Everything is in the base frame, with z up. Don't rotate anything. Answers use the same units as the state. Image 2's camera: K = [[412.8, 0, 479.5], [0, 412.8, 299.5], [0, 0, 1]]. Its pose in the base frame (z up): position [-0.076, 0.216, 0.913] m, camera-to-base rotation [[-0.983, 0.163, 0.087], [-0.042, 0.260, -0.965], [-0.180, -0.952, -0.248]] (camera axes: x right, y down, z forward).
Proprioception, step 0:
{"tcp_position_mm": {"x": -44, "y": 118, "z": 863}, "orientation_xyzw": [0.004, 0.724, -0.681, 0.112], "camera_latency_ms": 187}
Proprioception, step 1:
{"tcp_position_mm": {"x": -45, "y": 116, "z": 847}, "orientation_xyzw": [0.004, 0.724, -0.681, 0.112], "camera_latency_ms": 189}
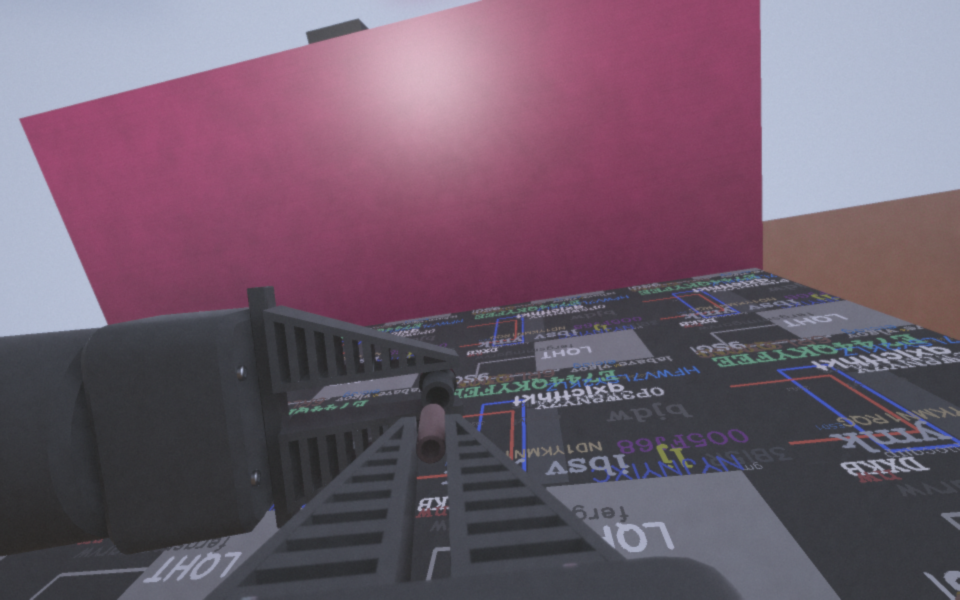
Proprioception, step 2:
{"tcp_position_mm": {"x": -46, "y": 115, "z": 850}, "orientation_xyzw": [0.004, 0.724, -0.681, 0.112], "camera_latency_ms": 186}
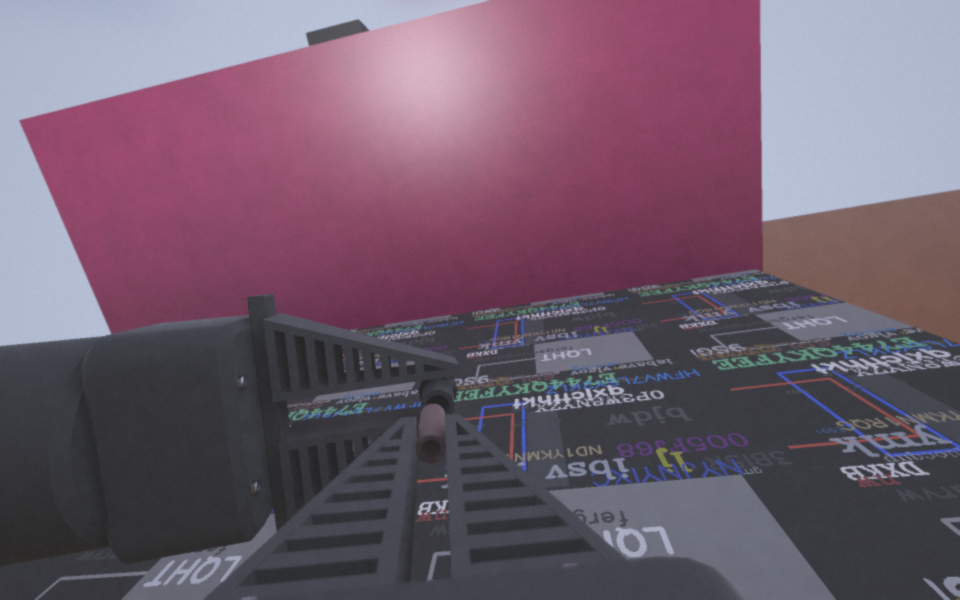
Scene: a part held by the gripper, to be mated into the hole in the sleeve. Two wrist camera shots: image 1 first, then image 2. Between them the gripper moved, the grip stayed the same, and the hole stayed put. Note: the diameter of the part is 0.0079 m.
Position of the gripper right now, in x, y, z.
{"x": -46, "y": 115, "z": 850}

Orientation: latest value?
[0.004, 0.724, -0.681, 0.112]

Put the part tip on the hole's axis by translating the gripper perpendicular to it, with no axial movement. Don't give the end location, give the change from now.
{"x": -2, "y": 0, "z": 0}

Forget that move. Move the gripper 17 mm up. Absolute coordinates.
{"x": -46, "y": 115, "z": 867}

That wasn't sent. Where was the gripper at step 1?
{"x": -45, "y": 116, "z": 847}
